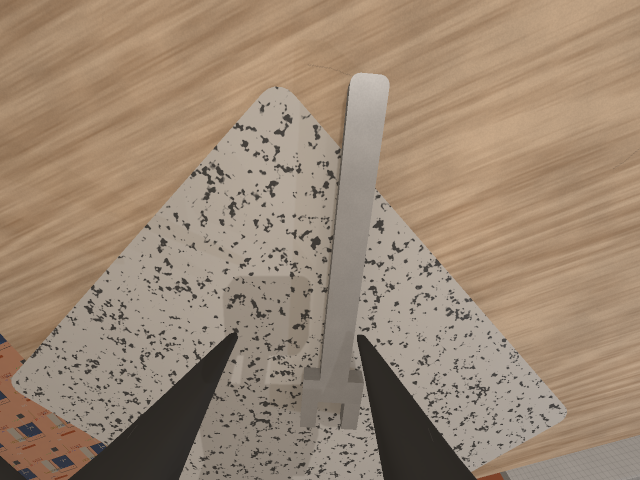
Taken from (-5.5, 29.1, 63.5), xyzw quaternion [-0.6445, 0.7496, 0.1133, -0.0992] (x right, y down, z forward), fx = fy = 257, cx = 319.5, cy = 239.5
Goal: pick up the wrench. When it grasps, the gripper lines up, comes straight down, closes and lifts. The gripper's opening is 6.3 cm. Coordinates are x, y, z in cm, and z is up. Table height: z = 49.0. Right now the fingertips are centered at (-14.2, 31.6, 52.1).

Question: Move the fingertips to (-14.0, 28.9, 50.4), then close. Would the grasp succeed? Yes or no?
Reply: No
